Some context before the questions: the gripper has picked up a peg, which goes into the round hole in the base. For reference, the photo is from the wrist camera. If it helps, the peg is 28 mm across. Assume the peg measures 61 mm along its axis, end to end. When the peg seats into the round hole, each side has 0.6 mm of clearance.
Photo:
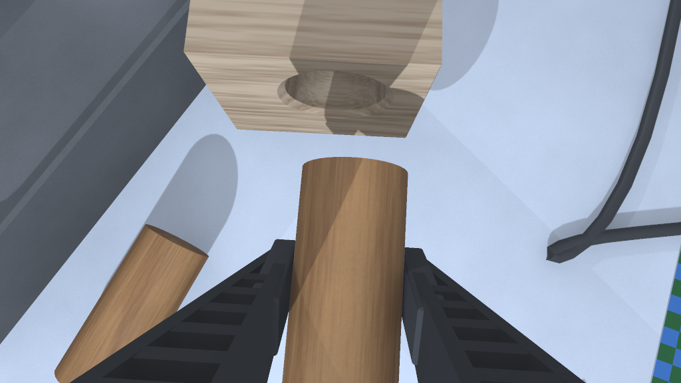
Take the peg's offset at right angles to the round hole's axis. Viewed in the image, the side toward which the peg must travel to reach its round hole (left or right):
Left
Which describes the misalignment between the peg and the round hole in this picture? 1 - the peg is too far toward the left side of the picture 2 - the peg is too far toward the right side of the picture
2
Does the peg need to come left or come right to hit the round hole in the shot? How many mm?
Left, 6.4 mm
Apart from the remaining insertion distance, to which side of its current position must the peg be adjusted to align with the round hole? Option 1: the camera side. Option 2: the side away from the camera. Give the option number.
2
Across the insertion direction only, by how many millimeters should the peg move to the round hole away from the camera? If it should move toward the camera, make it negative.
+4.8 mm
